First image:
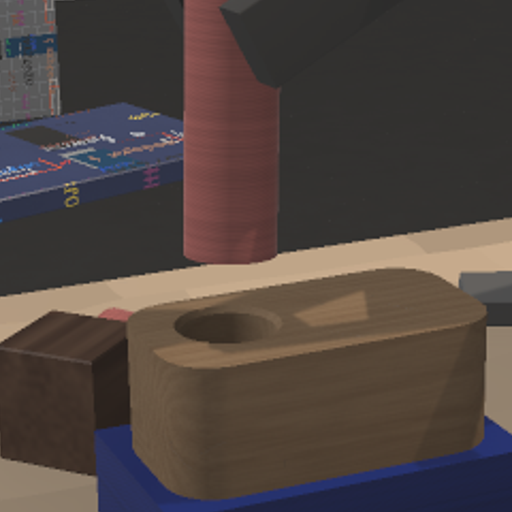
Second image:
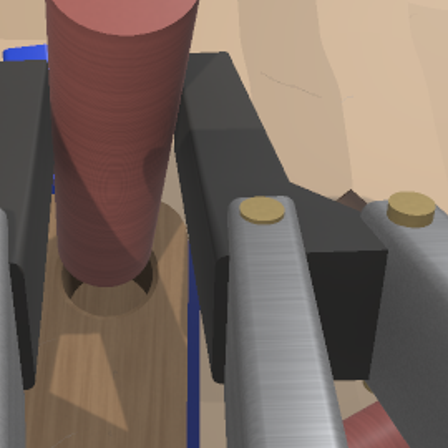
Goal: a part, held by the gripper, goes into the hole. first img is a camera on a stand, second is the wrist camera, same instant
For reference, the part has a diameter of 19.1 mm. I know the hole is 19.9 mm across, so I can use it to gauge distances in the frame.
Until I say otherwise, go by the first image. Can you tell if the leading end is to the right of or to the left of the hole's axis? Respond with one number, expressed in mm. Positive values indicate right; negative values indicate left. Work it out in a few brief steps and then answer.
Leading end at [230, 253], hole at [227, 324]
Gap along the axis ≈ 15.2 mm
Pushed straight in, it lands at [232, 323]
Its miss has a component of 4.1 px right
Scale that way ≈ 4.85 px/mm
Offset = 4.1 / 4.85 = 0.8 mm
=> 0.8
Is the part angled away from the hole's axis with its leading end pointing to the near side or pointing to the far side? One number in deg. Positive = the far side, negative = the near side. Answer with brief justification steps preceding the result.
If it were straight, the part would be seen about 71° from end-on
It's seen about 76° from end-on
Its upper end leans 76 - 71 = 5° to the far side, so its leading end points to the near side
=> -5
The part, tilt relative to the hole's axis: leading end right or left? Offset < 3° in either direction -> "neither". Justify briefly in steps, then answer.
Leading end at [230, 253]
30 mm back along its center line: [231, 106]
If it were straight, that would be at [226, 109]
The difference has a component of 5.3 px right
At about 5.05 px/mm, that's 5.3 / 5.05 = 1.0 mm
Its upper end leans asin(1.0 / 30) = 2° that way, so its leading end points left
=> neither
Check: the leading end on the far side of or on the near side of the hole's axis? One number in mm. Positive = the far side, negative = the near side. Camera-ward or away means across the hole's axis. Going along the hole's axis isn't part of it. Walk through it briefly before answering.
The first image: leading end at [230, 253], hole at [227, 324]
The second image: leading end at [104, 242], hole at [106, 271]
Let g be the gap along the axis, d the offset away from the first image's camera, and s the offset to the right in the first image
s ≈ 0.9 mm
In the first image it looks 14.3 mm out along the axis: 0.94 g + 0.35 d = 14.3
In the second image it looks -0.1 mm across the axis (right is positive): 0.88 d - 0.48 s = -0.1
Solving: g = 15.1 mm, d = 0.4 mm
=> 0.4
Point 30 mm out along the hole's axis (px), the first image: [224, 184]
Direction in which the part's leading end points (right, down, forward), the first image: [0.00, 0.96, 0.27]
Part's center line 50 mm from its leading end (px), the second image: [113, 109]
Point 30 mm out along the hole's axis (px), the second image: [102, 201]
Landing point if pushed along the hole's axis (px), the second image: [106, 275]
